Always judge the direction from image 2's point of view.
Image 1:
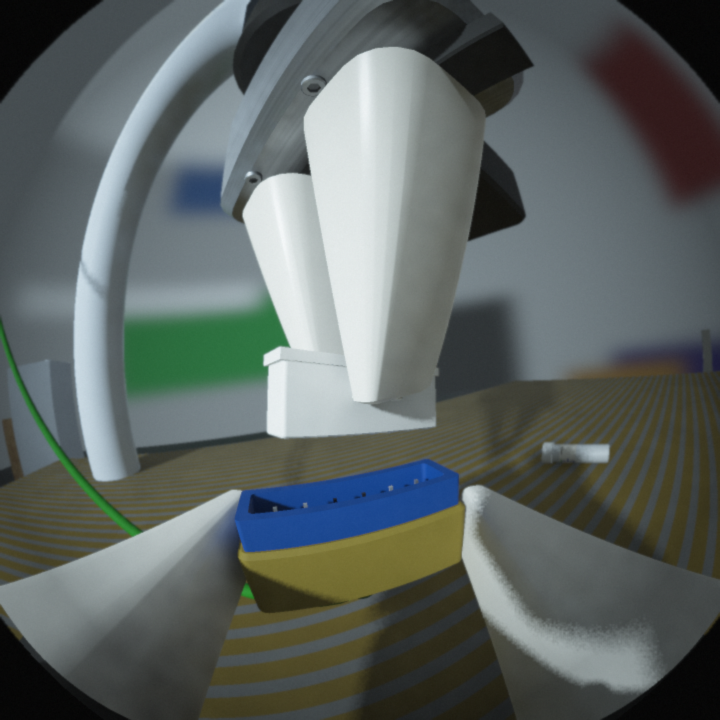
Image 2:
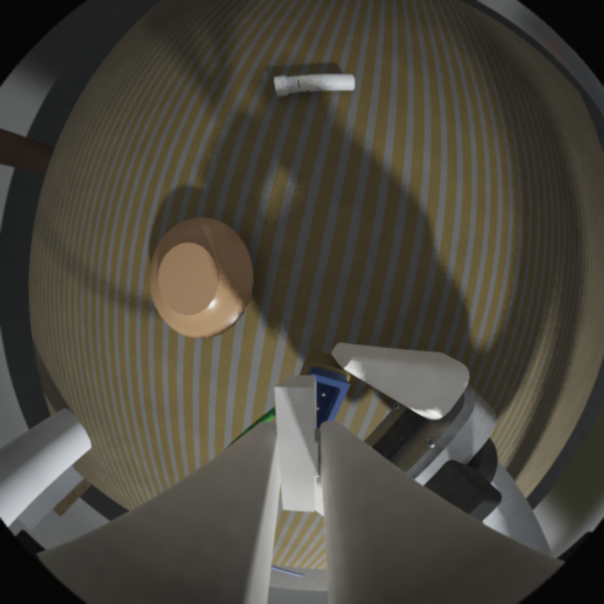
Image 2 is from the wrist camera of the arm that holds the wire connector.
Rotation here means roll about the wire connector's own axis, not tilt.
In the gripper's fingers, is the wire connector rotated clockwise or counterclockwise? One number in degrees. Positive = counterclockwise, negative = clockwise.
-1
